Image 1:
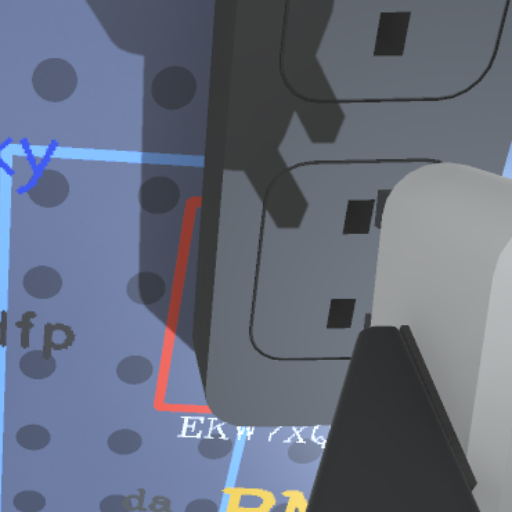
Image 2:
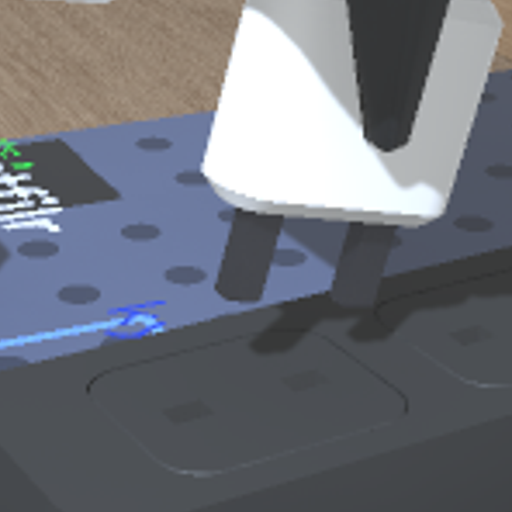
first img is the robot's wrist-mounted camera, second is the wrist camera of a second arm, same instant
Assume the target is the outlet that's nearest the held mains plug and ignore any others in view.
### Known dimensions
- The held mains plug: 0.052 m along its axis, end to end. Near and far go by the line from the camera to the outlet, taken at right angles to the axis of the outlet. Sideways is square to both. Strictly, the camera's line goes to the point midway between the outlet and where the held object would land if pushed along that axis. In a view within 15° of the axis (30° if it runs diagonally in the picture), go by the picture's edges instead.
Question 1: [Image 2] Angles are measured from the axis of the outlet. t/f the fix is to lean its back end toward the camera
true
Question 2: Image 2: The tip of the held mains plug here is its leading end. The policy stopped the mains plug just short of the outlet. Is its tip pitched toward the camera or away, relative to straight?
Its tip is pitched toward the camera.
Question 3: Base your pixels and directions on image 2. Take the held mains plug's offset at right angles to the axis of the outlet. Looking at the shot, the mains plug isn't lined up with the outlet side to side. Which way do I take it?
Left
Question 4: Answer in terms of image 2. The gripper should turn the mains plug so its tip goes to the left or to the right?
So the tip goes to the right.
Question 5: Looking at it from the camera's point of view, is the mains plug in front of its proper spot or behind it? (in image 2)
behind
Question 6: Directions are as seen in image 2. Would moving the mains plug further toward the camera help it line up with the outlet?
Yes
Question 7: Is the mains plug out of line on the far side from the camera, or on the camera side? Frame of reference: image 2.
On the far side from the camera, 5.1 mm.
